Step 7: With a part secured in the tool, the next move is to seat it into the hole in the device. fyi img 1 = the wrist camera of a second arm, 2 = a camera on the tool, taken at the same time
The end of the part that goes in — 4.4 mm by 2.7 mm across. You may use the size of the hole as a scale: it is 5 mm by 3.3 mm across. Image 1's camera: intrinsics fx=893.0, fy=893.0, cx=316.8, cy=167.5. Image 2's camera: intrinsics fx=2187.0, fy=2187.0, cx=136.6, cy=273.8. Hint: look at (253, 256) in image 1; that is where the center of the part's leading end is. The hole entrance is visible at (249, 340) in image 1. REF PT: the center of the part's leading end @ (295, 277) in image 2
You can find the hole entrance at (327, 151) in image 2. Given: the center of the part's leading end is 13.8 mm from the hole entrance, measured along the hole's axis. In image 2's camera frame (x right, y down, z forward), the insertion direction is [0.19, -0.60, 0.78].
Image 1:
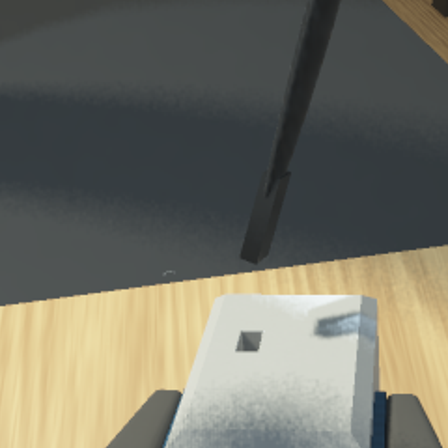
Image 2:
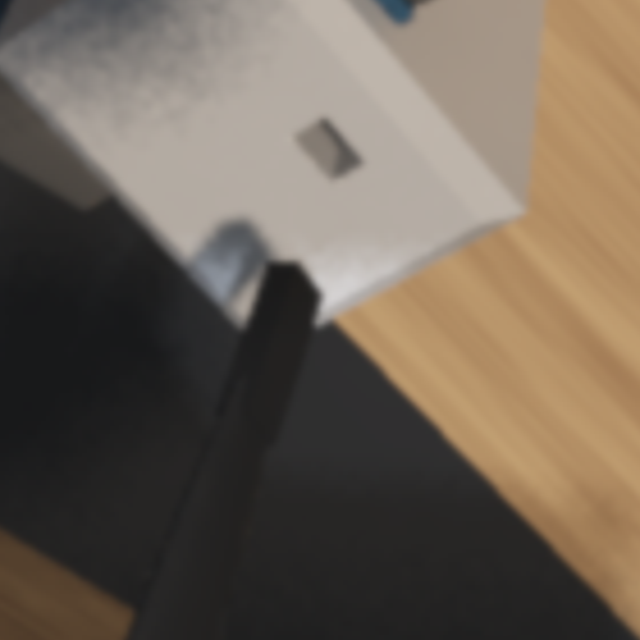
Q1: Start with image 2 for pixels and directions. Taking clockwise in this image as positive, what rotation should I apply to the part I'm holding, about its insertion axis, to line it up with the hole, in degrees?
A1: -15°

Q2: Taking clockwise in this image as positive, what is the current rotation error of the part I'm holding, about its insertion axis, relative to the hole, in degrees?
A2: +15°

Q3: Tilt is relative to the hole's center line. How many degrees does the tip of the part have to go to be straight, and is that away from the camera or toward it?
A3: 19°, away from the camera

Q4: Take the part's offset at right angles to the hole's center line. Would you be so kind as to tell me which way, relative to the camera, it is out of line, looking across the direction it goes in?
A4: Away from the camera

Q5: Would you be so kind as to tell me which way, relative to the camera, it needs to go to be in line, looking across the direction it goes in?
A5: Toward the camera
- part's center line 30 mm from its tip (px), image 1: (309, 54)
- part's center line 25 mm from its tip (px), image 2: (195, 578)
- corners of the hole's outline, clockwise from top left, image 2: (291, 138), (324, 118), (364, 163), (331, 183)
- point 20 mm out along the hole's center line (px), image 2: (292, 310)
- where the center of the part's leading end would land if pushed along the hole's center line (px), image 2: (319, 170)
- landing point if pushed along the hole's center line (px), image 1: (261, 336)

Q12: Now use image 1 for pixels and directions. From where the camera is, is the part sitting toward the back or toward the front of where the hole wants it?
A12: back

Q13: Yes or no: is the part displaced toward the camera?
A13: No
